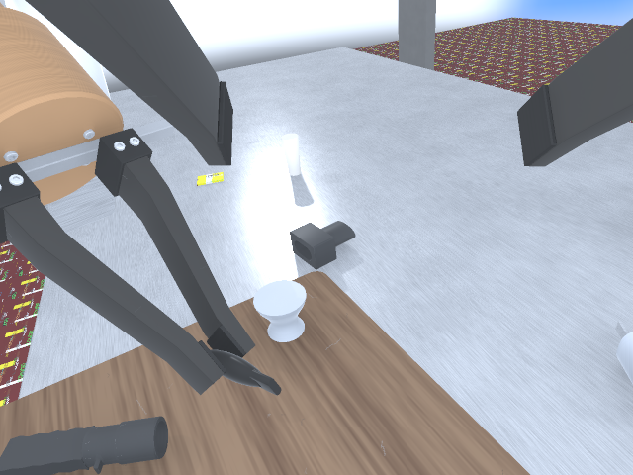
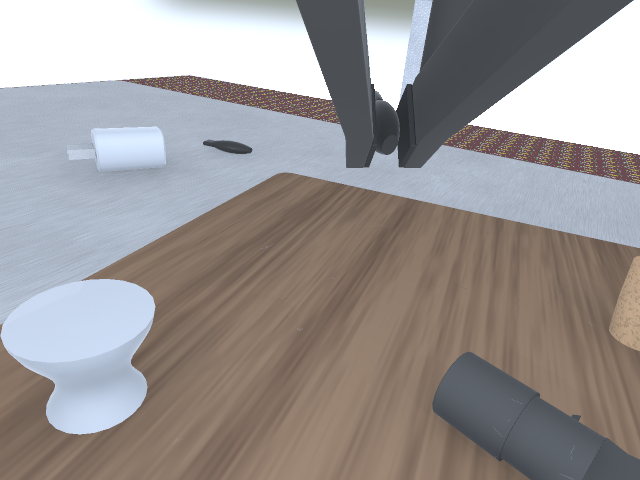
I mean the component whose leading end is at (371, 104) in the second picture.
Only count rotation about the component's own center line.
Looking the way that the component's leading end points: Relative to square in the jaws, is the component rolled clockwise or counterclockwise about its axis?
clockwise

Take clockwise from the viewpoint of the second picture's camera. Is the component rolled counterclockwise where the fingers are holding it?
no
